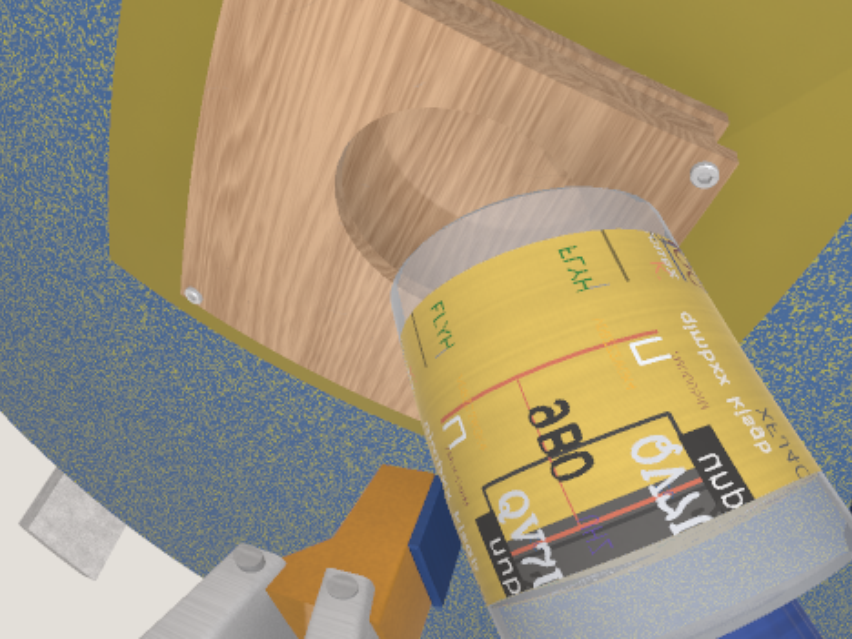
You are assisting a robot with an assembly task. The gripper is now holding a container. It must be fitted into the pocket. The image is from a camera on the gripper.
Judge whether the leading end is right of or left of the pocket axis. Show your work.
Leading end at (530, 272), pocket at (457, 223)
Gap along the axis ≈ 15.4 mm
Pushed straight in, it lands at (539, 227)
Its miss has a component of 80.2 px right
Scale that way ≈ 4.34 px/mm
Offset = 80.2 / 4.34 = 18.5 mm
Answer: Right
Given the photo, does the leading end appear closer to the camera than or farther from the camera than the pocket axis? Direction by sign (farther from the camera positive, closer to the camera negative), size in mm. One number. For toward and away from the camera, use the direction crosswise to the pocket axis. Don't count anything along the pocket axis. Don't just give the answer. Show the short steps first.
Leading end at (530, 272), pocket at (457, 223)
Gap along the axis ≈ 15.4 mm
Pushed straight in, it lands at (539, 227)
Its miss has a component of 21.5 px closer to the camera
Scale that way ≈ 3.15 px/mm
Offset = 21.5 / 3.15 = 6.8 mm
Answer: -6.8
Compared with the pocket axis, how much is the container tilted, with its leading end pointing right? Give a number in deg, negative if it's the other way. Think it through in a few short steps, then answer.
Leading end at (530, 272)
50 mm back along its center line: (626, 486)
If it were straight, that would be at (489, 473)
The difference has a component of 147.5 px right
At about 6.11 px/mm, that's 147.5 / 6.11 = 24.1 mm
Its tail end leans asin(24.1 / 50) = 29° that way, so its leading end points left
Answer: -29
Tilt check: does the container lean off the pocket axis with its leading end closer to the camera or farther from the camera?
Closer
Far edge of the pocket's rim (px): (437, 305)
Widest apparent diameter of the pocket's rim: 267 px
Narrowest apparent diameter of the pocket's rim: 192 px
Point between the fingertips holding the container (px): (652, 521)
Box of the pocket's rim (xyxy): [335, 108, 590, 314]
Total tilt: 30°
